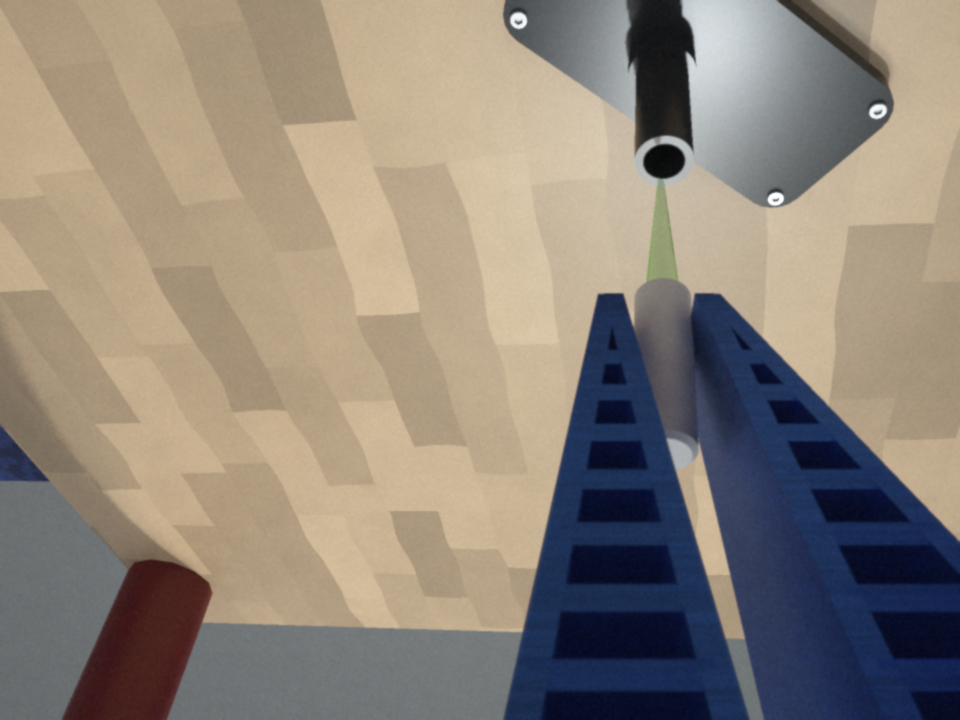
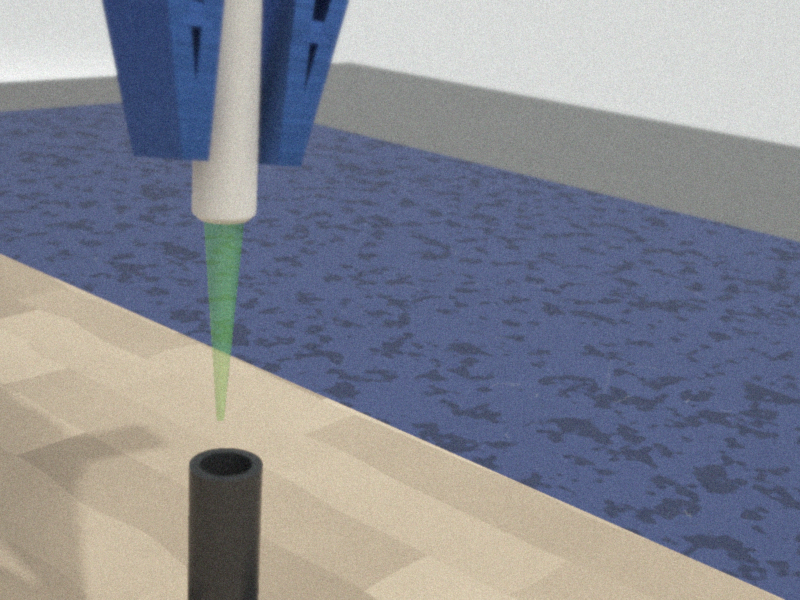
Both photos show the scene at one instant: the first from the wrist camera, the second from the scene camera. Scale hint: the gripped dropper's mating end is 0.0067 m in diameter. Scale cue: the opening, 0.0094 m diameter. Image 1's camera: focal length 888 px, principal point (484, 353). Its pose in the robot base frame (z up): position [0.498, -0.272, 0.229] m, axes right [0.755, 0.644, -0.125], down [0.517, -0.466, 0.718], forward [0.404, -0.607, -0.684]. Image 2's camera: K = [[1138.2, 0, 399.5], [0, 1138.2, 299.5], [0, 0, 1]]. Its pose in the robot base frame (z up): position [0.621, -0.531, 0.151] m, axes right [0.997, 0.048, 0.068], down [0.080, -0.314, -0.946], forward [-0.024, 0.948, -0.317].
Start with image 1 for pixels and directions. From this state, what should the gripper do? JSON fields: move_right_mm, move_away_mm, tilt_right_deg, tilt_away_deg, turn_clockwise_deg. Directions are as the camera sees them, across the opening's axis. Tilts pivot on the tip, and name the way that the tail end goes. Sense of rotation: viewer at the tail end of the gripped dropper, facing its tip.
{"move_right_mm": 0.8, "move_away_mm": 0.9, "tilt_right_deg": 0, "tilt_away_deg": 0, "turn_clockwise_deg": 0}
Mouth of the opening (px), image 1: (664, 161)
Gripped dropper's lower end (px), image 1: (660, 181)
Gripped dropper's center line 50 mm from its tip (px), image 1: (663, 343)
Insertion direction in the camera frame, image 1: [0.13, -0.72, 0.68]
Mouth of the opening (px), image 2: (226, 464)
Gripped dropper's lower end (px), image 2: (220, 419)
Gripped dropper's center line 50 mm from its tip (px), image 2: (225, 141)
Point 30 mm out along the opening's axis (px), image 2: (229, 307)
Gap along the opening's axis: 8.7 mm
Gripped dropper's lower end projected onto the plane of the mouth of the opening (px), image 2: (219, 463)
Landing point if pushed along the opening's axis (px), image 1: (660, 158)

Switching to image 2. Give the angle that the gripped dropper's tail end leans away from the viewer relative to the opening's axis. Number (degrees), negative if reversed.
0

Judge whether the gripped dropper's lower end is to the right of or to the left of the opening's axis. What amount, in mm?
Left, 1.2 mm

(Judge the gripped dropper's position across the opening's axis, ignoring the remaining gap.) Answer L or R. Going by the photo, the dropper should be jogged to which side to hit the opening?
R
